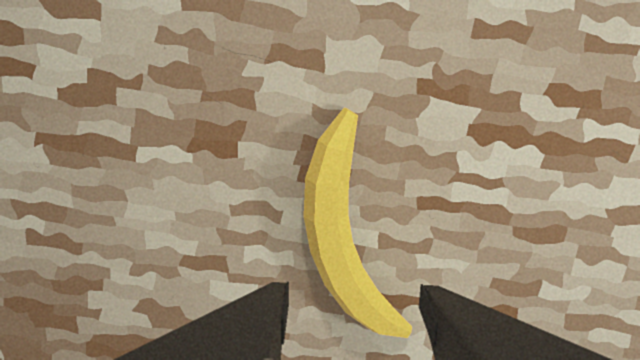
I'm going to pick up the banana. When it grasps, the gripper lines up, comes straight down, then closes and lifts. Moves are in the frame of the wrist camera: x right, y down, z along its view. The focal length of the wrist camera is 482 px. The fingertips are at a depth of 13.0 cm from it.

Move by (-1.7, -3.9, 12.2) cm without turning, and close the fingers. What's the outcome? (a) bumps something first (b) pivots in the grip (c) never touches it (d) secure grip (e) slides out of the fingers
c
